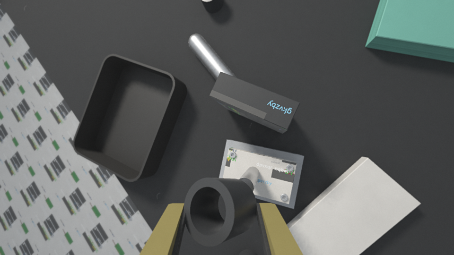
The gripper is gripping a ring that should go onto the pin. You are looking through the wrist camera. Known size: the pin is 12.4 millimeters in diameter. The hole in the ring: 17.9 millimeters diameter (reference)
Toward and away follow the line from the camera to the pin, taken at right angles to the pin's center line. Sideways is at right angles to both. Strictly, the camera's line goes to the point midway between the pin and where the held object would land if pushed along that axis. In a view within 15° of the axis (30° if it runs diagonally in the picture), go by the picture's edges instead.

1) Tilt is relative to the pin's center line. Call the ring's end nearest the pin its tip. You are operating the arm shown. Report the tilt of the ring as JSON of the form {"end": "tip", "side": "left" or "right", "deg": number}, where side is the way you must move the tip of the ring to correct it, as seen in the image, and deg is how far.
{"end": "tip", "side": "left", "deg": 22}
